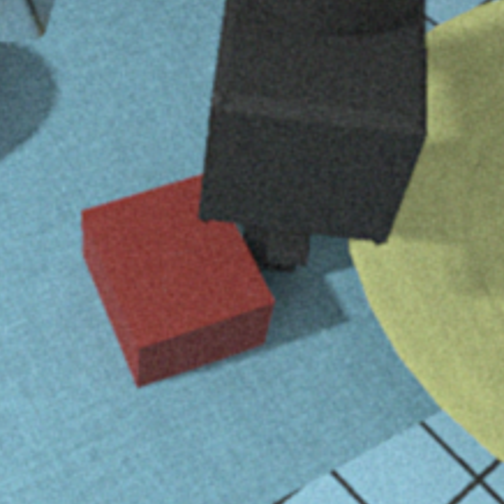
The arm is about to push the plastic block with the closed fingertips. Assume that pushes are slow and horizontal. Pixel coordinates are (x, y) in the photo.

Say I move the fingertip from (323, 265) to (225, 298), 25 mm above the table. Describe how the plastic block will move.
It slides, and turns clockwise by about 25° (seen from above).
